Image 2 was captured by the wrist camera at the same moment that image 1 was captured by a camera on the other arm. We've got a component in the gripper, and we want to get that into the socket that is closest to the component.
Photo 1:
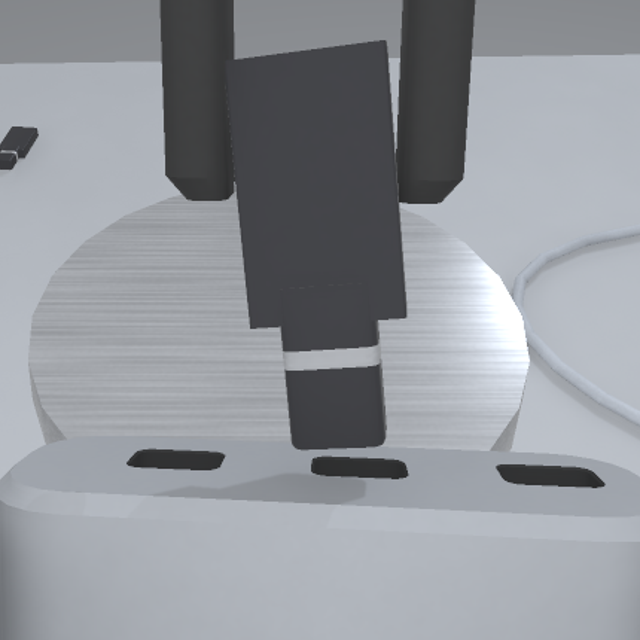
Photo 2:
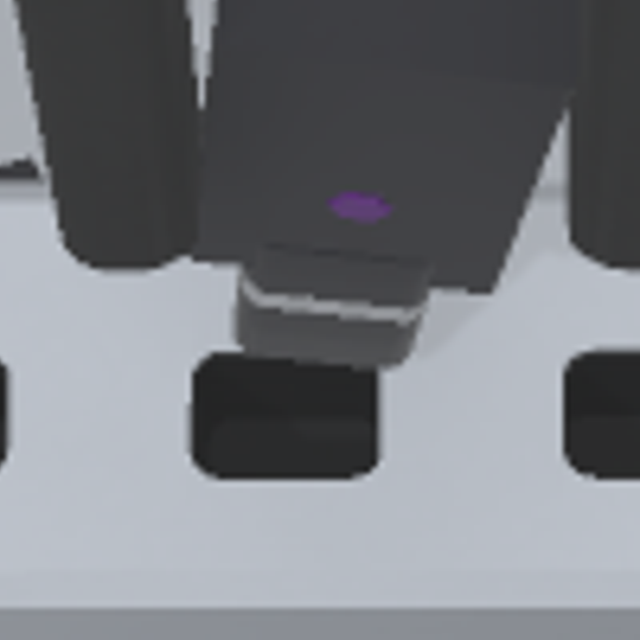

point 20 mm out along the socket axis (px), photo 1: [365, 236]
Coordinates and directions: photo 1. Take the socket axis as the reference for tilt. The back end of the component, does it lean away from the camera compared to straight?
No
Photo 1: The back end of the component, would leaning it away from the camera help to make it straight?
Yes
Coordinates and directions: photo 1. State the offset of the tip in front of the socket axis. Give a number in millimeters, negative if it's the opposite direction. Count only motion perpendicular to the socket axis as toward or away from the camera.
3.7
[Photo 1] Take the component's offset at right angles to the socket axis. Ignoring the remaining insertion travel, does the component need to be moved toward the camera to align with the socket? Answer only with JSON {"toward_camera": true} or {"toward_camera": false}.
{"toward_camera": false}
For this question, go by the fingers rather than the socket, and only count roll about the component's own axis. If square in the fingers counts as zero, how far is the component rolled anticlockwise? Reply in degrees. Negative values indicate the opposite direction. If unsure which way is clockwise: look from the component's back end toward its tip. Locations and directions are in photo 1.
-5
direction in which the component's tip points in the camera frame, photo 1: [0.10, 0.99, 0.13]
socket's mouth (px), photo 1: [358, 467]
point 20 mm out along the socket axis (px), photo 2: [266, 270]
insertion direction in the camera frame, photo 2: [0.00, 0.31, 0.95]
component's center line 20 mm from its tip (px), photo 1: [318, 195]
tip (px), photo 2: [324, 309]
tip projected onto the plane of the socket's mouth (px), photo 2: [326, 332]
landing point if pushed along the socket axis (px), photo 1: [339, 479]
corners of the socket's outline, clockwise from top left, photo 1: [314, 456], [402, 460], [407, 478], [312, 474]
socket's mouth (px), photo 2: [286, 414]
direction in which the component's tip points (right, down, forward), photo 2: [-0.11, 0.34, 0.93]
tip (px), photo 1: [340, 439]
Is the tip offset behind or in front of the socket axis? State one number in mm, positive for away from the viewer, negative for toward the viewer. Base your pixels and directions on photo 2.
3.5
